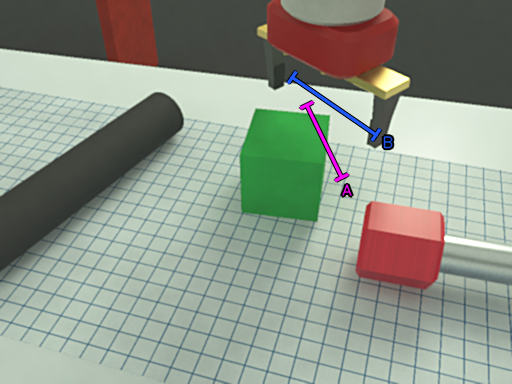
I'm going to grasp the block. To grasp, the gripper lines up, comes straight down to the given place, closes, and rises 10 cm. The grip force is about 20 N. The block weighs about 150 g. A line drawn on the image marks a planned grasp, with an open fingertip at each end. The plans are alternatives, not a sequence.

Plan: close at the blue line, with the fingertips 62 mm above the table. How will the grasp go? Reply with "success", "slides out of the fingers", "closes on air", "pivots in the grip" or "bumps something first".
closes on air

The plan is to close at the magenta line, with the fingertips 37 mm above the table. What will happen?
A finger catches its edge, and pushes it aside.
